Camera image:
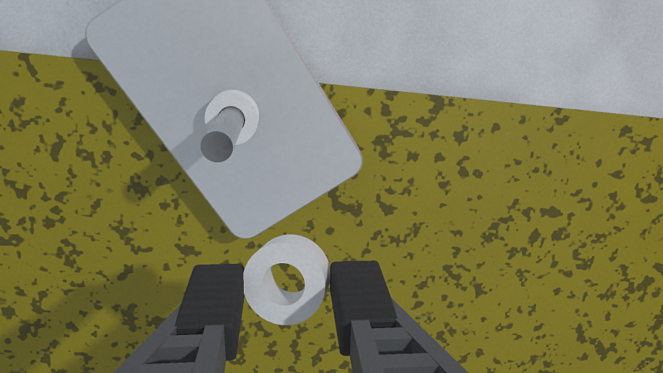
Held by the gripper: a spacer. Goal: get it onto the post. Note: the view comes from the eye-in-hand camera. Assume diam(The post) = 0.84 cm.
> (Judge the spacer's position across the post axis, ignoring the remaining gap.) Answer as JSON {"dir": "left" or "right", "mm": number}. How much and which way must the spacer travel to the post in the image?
{"dir": "left", "mm": 23.2}
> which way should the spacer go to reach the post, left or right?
left
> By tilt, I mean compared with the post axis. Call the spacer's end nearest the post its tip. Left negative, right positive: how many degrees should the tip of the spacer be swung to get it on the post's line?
-15°
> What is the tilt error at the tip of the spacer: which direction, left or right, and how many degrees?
Right, 15°
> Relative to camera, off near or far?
Far
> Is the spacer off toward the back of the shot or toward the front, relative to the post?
Toward the back
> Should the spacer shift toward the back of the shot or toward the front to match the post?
Toward the front
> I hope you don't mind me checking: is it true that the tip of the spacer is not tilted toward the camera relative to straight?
Yes
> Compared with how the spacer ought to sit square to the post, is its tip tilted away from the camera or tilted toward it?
Away from the camera
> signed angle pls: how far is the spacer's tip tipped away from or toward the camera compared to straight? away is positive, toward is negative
+9°
